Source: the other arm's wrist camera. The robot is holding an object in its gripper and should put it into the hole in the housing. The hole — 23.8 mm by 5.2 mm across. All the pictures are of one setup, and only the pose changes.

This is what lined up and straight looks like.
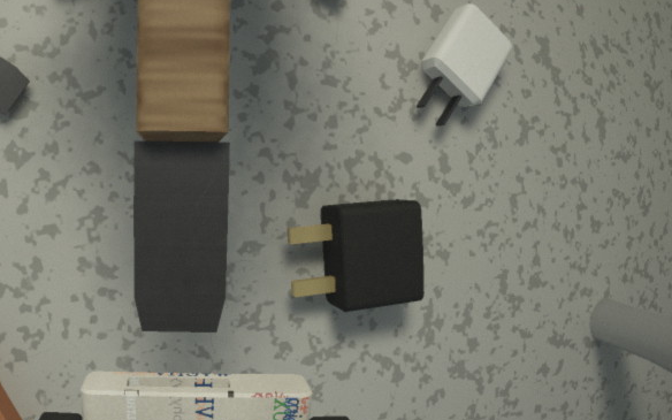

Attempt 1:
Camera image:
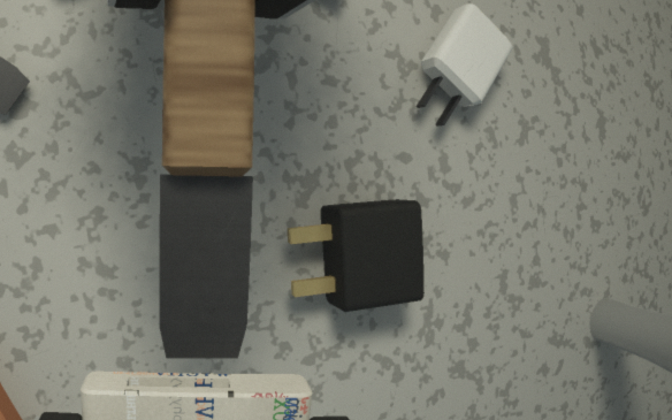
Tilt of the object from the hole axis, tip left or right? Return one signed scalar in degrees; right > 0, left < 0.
0.0
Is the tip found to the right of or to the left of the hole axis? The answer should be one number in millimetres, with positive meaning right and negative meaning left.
+5
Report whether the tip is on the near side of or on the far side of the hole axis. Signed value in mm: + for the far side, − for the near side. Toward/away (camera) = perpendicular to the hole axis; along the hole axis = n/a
+2
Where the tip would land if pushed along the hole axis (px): [201, 378]

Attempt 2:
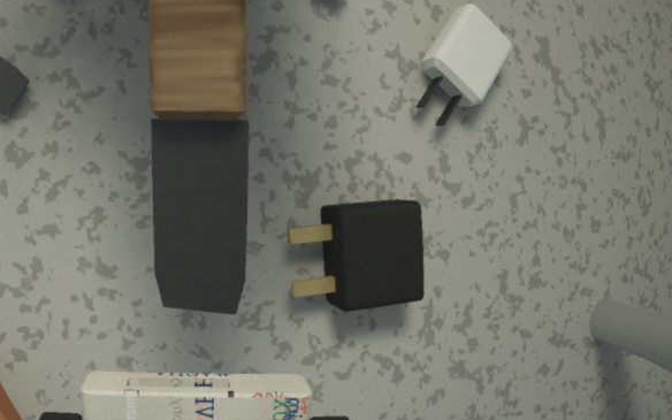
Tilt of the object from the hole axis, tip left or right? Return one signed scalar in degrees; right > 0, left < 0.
+1.2
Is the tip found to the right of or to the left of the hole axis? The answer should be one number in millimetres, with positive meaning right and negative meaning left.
+4
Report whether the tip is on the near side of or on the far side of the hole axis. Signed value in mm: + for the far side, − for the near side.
+1
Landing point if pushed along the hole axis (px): [197, 381]

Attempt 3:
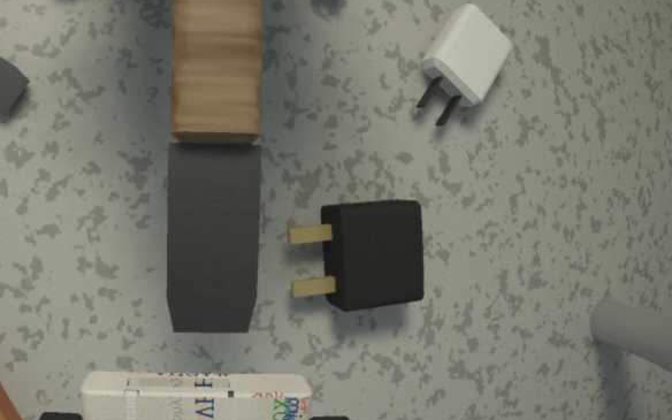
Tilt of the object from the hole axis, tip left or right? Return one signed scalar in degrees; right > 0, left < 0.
0.0
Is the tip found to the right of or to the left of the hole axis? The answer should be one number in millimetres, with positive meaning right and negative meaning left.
+7
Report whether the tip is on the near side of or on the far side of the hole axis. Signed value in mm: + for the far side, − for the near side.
0
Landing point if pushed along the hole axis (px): [209, 382]

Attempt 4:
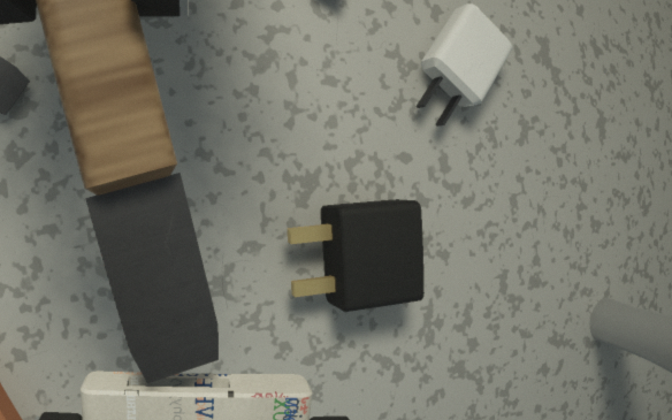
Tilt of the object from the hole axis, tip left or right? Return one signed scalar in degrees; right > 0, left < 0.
+14.9
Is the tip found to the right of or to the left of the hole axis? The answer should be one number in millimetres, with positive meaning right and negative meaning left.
+1
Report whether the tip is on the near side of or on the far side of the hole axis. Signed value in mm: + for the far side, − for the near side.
-5
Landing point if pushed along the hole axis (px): [182, 390]

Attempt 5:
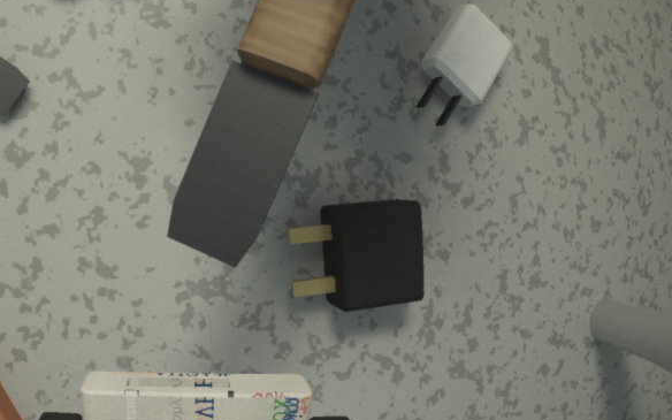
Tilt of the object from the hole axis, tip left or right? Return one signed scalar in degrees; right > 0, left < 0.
-21.3
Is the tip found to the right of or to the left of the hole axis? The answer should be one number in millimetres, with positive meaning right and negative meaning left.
+5
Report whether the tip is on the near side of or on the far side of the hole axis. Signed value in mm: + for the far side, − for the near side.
+2
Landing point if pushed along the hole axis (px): [197, 379]

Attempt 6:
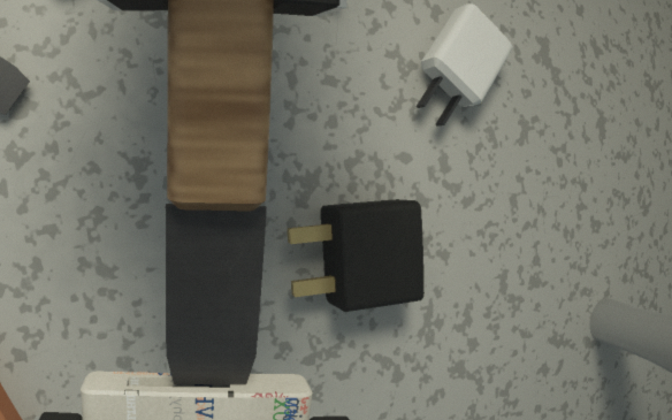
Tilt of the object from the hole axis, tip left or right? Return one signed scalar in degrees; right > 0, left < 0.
+0.1
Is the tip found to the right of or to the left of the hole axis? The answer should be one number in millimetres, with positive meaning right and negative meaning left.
+7
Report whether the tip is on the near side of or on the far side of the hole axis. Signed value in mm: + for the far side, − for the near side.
-1
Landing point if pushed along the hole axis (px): [209, 384]
